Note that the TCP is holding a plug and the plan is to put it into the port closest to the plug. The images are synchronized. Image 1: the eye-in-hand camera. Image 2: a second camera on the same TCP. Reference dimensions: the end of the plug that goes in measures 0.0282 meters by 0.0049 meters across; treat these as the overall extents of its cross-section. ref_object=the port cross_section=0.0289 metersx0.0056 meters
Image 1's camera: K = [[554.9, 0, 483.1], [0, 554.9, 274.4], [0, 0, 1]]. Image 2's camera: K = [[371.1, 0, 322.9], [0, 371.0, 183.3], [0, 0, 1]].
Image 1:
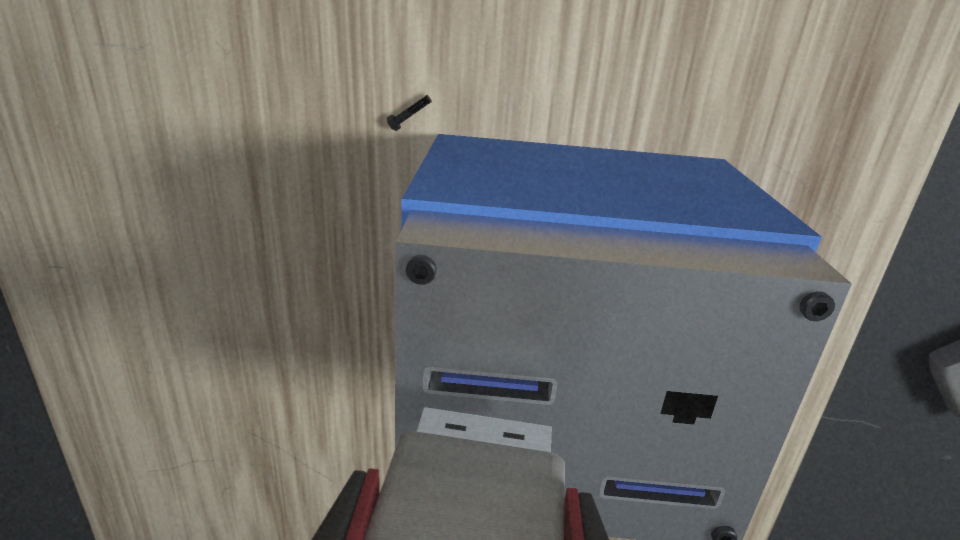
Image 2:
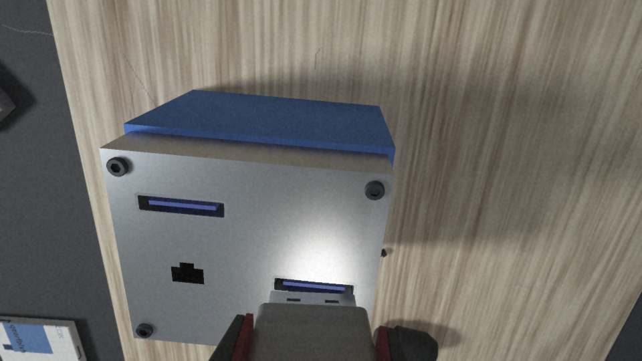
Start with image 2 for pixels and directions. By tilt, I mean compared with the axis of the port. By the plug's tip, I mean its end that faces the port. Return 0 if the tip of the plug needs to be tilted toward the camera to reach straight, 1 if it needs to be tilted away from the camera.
0
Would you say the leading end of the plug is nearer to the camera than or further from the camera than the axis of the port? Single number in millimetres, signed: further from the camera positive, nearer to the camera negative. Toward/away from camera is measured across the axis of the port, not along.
-3
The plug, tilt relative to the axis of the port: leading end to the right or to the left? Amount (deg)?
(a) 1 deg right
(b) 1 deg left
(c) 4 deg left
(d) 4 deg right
c
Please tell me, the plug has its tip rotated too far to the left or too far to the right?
Too far to the left.
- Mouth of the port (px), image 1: (489, 386)
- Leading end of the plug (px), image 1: (486, 423)
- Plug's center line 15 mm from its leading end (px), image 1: (476, 480)
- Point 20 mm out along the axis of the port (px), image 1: (485, 448)
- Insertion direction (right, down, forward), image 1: [0.05, -0.45, 0.89]
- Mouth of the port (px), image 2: (313, 287)
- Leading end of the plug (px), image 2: (312, 298)
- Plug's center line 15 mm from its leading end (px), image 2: (312, 329)
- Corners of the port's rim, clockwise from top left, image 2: (274, 277), (354, 285), (352, 297), (274, 289)
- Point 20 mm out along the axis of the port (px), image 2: (309, 329)
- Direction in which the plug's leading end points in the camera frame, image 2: [-0.03, -0.34, 0.94]
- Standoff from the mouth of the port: 9 mm
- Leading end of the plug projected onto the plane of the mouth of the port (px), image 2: (314, 280)
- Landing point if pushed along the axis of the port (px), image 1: (488, 396)
